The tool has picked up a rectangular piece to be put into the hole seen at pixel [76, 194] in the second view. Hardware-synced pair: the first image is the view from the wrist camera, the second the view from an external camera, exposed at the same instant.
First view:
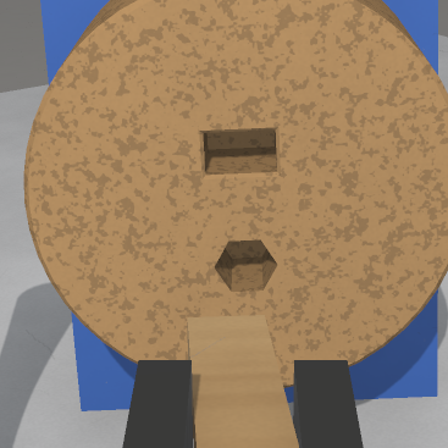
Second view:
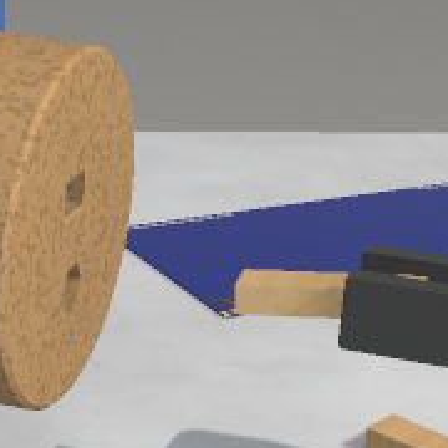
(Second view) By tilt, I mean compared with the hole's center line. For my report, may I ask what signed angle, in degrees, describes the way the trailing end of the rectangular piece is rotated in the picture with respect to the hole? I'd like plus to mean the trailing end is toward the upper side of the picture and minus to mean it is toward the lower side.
+7.2°
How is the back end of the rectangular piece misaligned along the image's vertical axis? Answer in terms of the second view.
Tilted up
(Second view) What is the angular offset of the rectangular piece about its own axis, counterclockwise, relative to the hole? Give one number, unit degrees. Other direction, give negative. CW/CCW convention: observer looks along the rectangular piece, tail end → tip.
-2.7
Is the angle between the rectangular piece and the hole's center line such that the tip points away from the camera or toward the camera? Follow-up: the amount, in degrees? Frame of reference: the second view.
Toward, 2.3°
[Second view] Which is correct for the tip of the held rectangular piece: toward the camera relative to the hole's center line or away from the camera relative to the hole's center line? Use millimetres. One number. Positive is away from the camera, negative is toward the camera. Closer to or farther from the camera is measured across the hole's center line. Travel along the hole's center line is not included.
3
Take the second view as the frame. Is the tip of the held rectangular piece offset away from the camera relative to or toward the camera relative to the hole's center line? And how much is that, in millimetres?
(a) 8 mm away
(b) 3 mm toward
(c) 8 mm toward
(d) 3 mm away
d
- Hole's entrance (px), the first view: (240, 153)
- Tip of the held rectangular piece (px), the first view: (226, 336)
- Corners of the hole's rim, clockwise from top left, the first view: (202, 134), (275, 130), (277, 173), (205, 176)
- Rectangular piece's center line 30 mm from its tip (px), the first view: (241, 432)
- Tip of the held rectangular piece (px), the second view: (239, 291)
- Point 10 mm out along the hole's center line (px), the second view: (118, 201)
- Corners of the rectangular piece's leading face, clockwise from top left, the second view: (244, 269), (244, 297), (235, 314), (234, 285)
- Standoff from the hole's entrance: 40 mm
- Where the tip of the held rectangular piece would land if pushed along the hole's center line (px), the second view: (69, 262)
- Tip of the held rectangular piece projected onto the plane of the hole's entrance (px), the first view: (229, 231)
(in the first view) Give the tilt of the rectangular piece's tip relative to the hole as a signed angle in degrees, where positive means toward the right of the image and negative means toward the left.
-4.4°
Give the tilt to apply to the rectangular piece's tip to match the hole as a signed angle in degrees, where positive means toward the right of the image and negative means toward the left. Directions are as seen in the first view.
+4.4°
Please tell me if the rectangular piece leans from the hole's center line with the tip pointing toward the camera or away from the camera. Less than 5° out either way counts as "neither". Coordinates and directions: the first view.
Away
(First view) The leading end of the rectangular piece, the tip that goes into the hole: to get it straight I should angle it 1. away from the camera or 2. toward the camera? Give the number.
2
